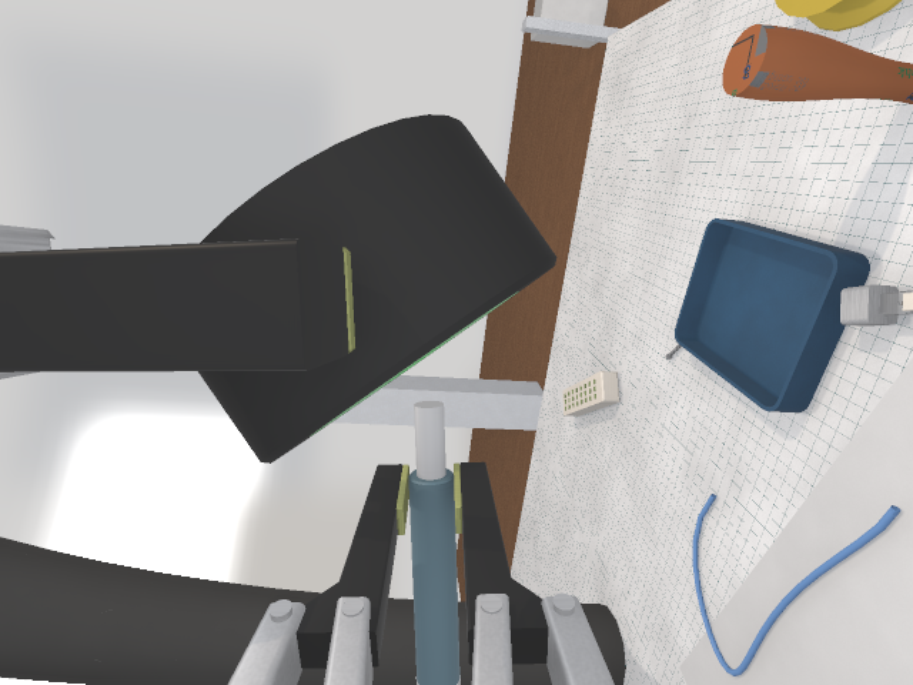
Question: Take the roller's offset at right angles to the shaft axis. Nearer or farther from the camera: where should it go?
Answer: farther

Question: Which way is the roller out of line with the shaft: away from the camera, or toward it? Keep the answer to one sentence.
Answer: It is out of line toward the camera.

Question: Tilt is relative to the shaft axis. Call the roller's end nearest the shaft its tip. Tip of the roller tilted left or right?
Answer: Right

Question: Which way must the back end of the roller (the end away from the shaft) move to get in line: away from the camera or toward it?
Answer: Toward it

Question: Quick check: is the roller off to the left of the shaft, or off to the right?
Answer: It's off to the left.

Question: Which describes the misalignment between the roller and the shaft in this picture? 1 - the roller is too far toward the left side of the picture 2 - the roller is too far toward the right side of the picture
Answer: 1
